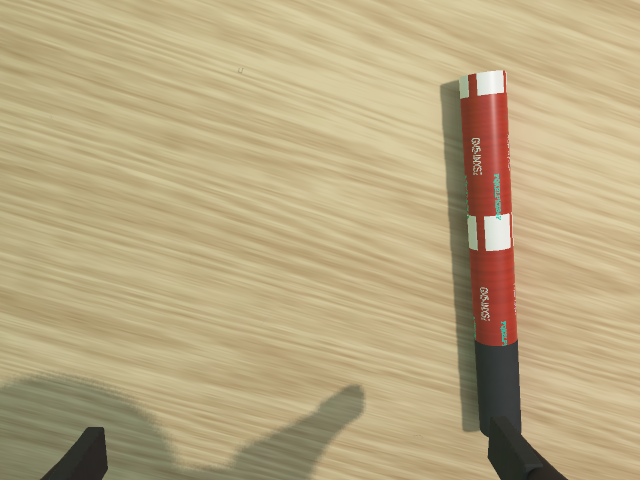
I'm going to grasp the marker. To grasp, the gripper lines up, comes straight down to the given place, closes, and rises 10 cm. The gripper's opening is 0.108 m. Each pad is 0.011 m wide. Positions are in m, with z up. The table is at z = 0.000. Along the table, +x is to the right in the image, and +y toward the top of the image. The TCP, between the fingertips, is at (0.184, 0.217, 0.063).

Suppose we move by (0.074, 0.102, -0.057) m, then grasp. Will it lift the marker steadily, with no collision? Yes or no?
Yes

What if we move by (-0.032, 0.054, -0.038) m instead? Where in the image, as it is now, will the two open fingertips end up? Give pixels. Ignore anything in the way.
(39, 234) and (364, 230)
